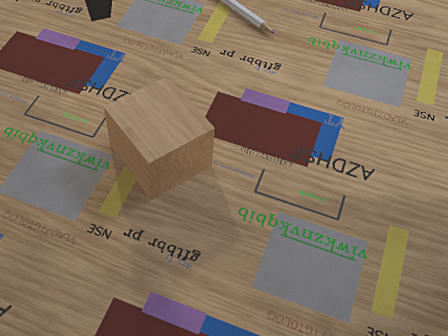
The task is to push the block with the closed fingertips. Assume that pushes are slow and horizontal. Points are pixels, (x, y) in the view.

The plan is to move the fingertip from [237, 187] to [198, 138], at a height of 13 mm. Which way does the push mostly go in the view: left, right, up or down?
up

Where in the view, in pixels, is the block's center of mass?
[159, 137]

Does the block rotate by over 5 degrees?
Yes
